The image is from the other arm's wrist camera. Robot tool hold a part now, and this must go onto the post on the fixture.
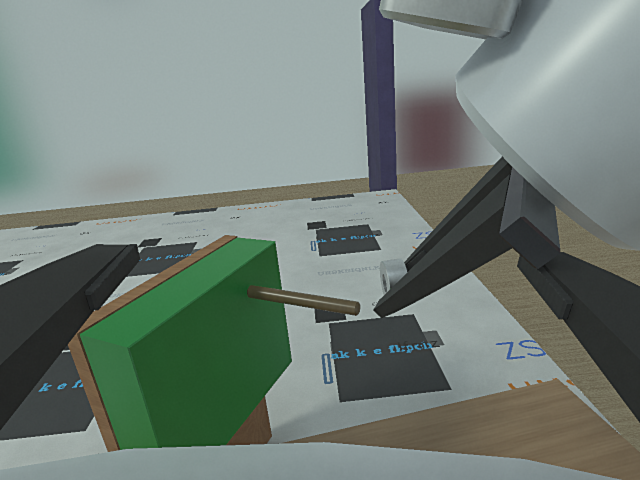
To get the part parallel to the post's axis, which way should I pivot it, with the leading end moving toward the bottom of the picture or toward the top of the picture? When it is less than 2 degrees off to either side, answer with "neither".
Up

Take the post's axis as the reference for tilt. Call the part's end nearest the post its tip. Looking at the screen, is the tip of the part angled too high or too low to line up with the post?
Too low

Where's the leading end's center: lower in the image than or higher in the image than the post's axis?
Higher

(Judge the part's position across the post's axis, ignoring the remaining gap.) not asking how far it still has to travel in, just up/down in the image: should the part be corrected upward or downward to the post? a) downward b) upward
a

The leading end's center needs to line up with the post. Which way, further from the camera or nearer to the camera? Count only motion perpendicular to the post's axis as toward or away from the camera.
Further

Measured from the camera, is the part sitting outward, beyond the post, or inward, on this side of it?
Inward

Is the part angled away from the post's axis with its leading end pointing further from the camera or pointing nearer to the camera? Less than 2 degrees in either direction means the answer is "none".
Nearer

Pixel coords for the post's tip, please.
x=358, y=308

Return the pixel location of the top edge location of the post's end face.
x=359, y=303

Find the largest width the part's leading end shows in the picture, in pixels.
46 px

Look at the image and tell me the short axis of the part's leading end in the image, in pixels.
8 px

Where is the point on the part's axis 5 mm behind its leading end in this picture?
x=397, y=281

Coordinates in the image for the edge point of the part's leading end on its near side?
x=388, y=280

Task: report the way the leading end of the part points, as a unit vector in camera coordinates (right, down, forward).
[-0.99, 0.14, -0.03]

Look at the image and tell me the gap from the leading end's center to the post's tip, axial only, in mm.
11.6 mm

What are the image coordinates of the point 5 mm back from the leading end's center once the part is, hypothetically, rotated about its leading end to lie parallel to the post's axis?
x=397, y=285

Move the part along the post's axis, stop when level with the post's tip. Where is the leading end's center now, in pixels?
x=357, y=279

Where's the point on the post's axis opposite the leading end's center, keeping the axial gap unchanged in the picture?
x=385, y=313

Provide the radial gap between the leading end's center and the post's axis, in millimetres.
13.3 mm
